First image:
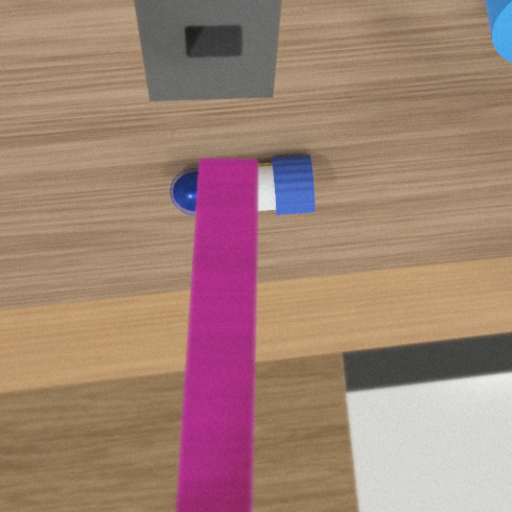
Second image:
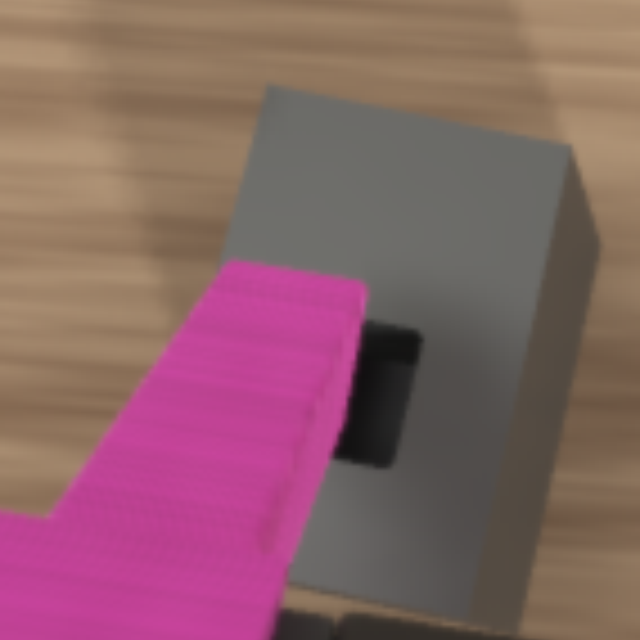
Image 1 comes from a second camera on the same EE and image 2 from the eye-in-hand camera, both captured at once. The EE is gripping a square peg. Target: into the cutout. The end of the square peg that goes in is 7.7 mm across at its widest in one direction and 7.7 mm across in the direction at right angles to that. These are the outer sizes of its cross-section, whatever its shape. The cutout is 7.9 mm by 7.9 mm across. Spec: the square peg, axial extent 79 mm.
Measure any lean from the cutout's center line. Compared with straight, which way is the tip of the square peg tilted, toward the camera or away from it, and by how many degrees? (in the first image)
Away from the camera, 17°
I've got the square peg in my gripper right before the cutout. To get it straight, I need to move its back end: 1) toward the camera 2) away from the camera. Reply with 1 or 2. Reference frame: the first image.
2
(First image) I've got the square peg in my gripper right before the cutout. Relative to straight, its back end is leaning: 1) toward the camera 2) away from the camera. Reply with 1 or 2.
1
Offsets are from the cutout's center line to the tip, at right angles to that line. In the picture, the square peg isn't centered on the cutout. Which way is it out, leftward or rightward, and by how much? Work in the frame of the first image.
Rightward, 1 mm
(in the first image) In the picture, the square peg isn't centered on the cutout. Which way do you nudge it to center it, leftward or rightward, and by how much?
Leftward, 1 mm
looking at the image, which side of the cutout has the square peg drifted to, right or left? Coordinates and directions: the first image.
right
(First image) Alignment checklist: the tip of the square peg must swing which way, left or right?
left
